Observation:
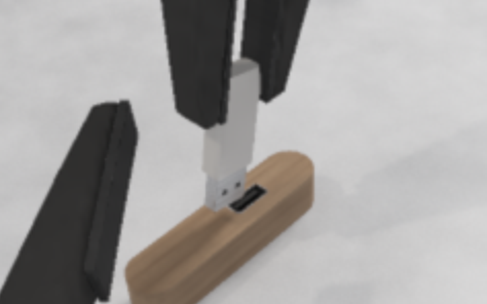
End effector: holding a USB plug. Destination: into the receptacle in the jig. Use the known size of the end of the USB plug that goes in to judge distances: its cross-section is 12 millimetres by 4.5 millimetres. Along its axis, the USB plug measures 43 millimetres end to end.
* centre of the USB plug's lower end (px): (224, 200)
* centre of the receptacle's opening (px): (247, 198)
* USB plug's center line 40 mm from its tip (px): (234, 77)
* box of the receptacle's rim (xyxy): [226, 183, 268, 213]
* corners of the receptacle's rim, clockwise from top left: (226, 205), (255, 183), (268, 191), (239, 213)
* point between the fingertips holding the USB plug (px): (231, 105)
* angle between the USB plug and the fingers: 0.0°
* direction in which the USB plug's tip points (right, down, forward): [-0.13, 0.86, 0.50]
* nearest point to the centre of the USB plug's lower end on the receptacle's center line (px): (246, 183)
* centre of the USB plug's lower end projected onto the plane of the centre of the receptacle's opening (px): (225, 216)
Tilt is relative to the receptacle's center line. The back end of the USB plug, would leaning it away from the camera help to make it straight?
No
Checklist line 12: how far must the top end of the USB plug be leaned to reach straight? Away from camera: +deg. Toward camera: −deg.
-6.6°
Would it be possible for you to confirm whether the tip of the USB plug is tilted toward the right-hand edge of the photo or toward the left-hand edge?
It is tilted toward the left-hand edge.
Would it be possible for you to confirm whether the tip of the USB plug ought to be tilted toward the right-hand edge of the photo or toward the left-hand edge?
It ought to be tilted toward the right-hand edge.
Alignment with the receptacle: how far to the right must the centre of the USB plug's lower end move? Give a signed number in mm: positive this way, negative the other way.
7
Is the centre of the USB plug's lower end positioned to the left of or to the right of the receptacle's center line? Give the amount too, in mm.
left, 7 mm
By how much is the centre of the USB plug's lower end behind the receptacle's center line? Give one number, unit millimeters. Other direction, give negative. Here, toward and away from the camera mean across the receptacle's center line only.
-7
